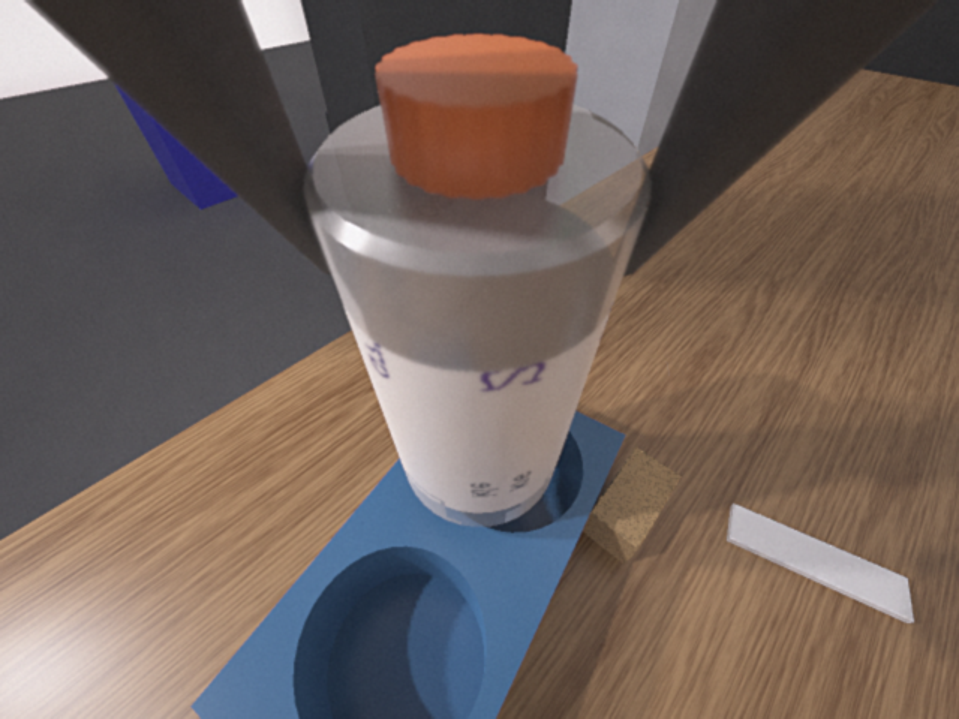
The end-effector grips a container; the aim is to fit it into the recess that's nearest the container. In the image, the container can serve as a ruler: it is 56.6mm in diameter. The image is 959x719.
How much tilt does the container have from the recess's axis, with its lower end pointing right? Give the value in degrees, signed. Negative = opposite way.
0

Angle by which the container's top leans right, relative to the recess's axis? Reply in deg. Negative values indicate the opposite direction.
0
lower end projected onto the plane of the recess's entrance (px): (479, 465)
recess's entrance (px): (511, 459)
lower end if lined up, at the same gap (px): (513, 445)
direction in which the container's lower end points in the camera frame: [0.00, 0.61, 0.79]

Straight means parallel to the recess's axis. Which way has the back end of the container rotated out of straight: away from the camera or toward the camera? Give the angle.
Toward the camera, 4°
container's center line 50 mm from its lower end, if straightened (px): (480, 367)

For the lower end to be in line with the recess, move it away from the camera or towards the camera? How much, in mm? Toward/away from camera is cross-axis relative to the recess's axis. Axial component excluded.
away, 4 mm

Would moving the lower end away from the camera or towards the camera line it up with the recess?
away

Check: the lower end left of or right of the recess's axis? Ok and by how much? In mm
left, 13 mm

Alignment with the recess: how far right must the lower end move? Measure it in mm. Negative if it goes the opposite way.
+13
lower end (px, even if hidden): (479, 451)
